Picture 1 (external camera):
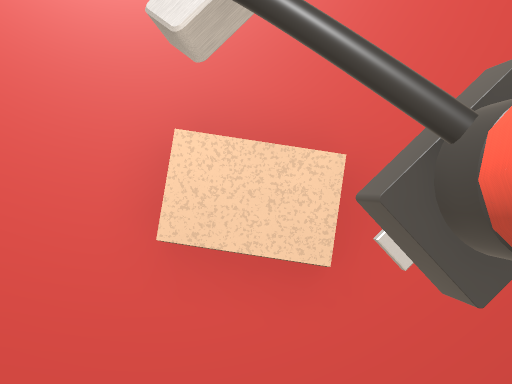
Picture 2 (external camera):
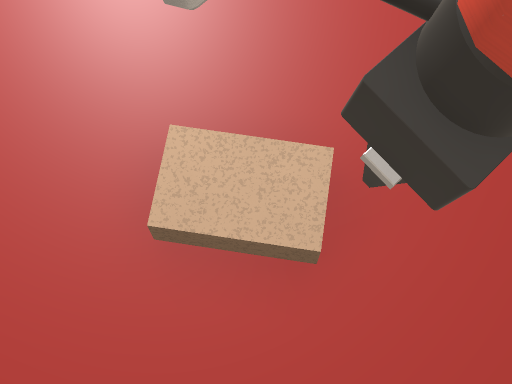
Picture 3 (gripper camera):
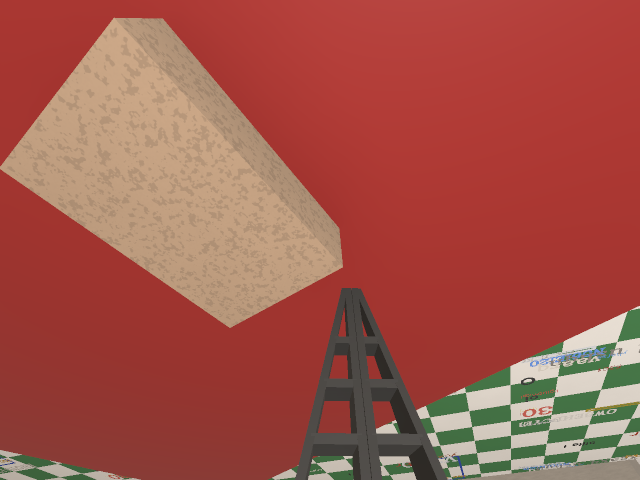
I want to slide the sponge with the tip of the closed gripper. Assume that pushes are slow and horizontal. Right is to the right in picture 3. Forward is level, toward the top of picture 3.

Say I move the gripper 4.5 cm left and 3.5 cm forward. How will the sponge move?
It slides along with almost no turn.

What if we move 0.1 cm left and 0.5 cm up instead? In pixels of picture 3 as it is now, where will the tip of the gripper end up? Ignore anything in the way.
(348, 300)

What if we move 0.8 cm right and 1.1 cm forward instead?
(369, 275)

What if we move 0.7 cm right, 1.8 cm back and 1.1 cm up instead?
(363, 333)

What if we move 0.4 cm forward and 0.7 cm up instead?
(352, 296)

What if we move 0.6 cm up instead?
(351, 301)

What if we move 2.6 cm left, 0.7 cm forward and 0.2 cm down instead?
(297, 278)

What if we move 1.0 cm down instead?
(349, 277)
